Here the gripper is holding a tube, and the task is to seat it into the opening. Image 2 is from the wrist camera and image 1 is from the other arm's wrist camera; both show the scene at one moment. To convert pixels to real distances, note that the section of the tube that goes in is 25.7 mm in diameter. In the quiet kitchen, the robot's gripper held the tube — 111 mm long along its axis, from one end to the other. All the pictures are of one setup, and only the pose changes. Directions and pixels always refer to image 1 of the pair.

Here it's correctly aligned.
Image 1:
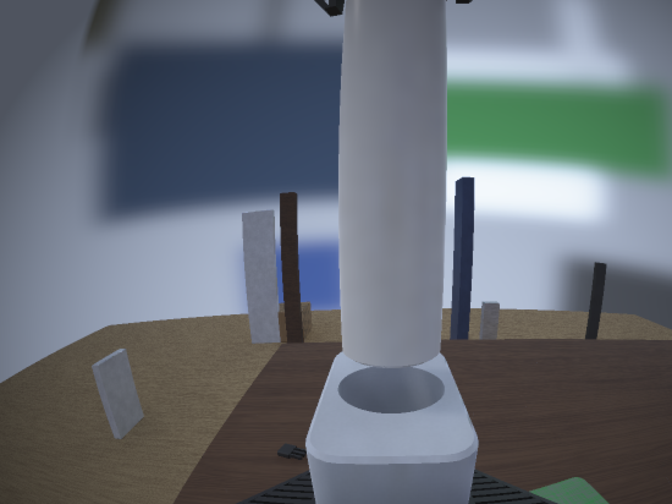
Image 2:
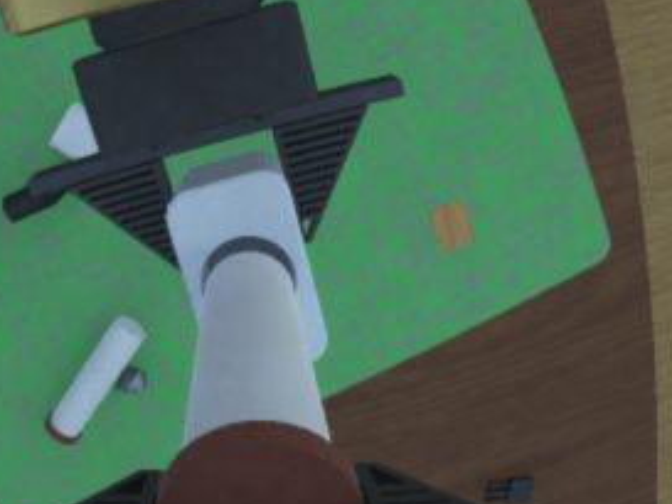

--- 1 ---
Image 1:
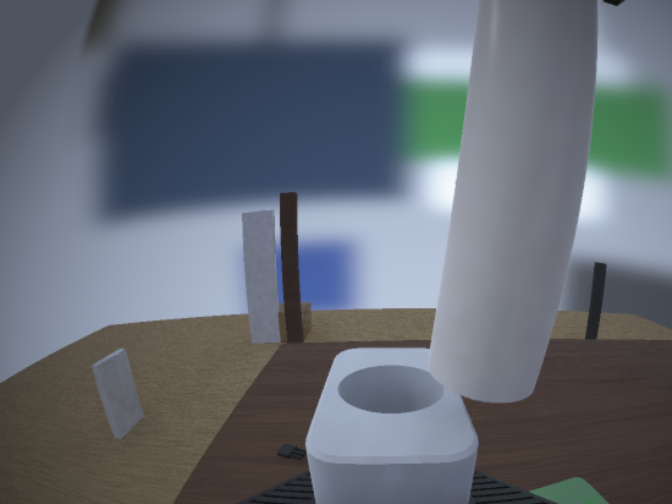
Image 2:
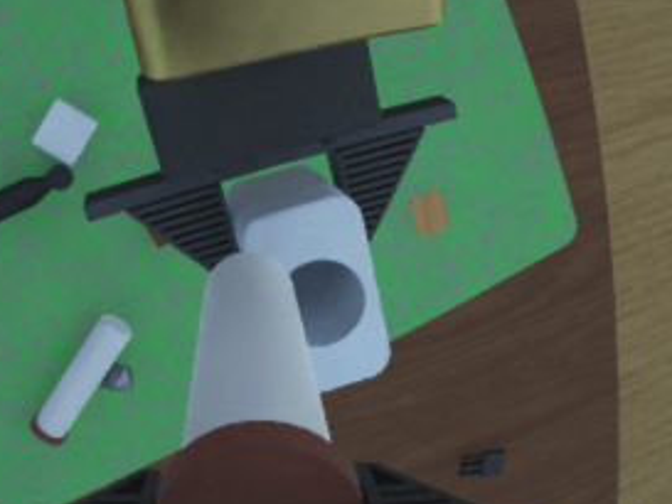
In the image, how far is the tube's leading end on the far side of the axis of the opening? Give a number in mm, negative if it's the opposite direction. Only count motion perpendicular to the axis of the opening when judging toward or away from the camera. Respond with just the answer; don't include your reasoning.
-11
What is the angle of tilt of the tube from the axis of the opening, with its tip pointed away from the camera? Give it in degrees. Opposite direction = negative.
+3
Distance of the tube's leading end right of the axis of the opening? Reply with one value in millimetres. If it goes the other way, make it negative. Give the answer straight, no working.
+22
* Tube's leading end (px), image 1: [480, 376]
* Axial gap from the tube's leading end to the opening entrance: 9 mm

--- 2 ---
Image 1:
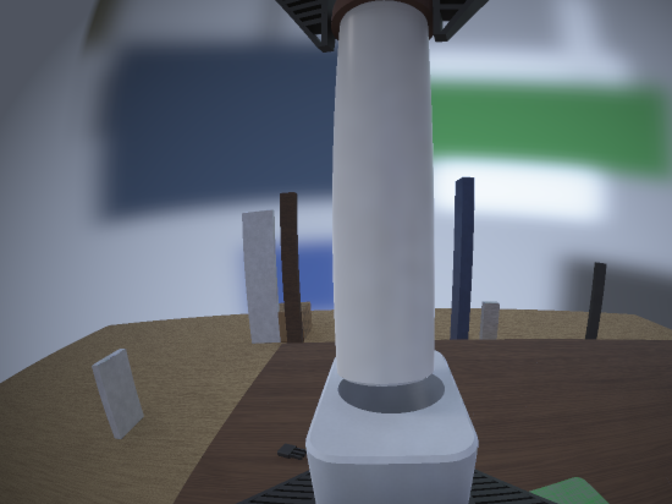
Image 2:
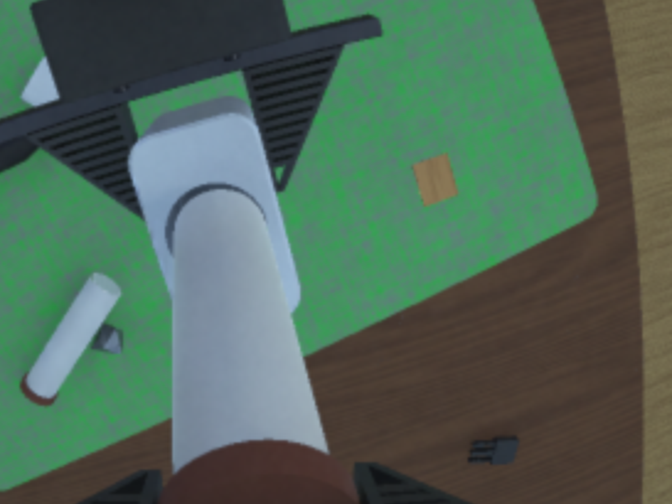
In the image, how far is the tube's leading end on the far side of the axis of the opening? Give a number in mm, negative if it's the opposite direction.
-2
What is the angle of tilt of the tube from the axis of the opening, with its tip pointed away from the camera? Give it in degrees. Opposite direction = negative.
-8
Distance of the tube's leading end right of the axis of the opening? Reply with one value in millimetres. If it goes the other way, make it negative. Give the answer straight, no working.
-2
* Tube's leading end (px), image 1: [385, 372]
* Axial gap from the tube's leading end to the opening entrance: 5 mm

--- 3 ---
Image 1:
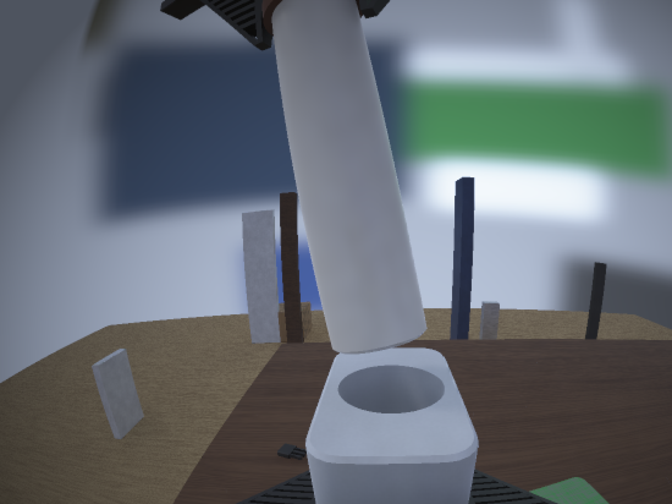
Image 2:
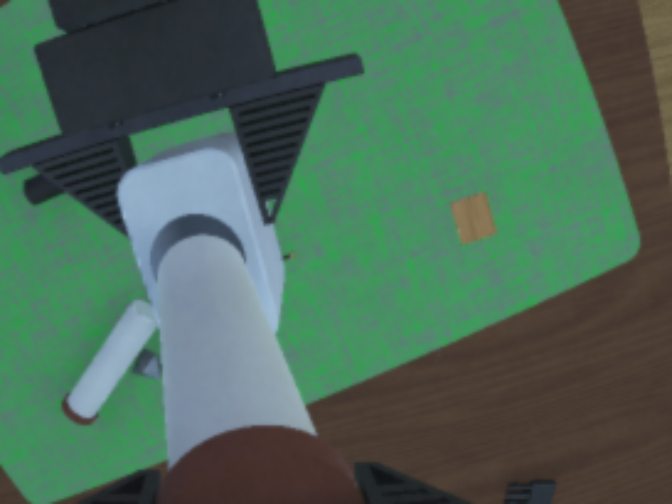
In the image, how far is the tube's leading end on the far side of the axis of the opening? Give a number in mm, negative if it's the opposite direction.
+2
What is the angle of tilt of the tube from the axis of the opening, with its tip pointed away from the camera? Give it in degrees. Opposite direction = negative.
-6
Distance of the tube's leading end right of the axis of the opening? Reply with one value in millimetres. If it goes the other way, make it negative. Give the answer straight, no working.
-3
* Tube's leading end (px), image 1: [380, 340]
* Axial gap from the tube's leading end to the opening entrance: 13 mm
